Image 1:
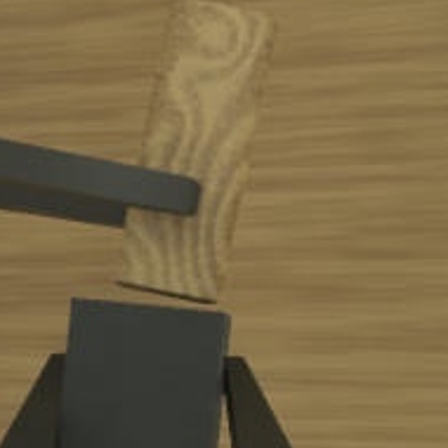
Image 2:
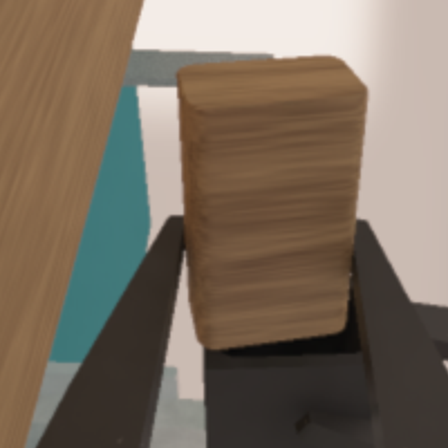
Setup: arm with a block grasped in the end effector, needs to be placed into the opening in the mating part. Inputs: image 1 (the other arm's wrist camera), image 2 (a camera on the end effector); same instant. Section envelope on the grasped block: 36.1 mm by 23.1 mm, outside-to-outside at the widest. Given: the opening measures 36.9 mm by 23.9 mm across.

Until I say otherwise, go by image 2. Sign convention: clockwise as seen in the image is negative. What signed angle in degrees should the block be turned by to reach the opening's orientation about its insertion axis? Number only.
-9
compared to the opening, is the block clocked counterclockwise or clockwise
counterclockwise
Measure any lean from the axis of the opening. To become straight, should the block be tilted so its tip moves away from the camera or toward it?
It should be tilted so its tip moves away from the camera.
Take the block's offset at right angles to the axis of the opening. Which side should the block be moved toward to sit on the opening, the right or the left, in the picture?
right
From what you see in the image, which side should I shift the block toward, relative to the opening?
The right
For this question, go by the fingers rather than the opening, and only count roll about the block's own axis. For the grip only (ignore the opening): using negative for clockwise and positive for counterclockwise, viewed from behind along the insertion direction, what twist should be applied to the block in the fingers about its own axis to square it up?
-14°
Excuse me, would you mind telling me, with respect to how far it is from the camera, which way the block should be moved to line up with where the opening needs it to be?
Farther from the camera
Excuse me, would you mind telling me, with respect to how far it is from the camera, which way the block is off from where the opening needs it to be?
Too near the camera
